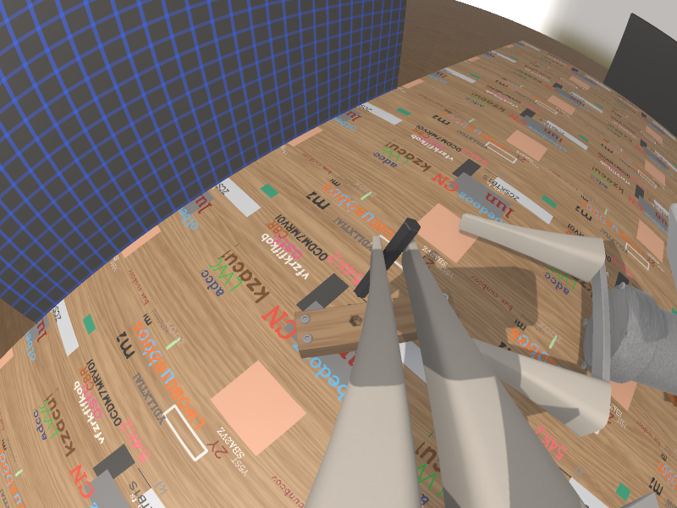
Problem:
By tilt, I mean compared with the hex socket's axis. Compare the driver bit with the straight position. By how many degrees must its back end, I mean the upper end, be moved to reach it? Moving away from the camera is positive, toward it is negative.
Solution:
-6°
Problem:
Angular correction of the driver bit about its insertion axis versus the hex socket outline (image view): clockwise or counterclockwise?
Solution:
counterclockwise
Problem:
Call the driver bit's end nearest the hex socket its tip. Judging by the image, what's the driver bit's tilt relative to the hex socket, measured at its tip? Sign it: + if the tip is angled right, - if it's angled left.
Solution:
-18°
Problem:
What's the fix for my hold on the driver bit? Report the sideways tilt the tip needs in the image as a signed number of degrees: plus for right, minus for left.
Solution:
18°
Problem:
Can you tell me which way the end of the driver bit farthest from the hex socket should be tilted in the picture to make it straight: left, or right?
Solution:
Left
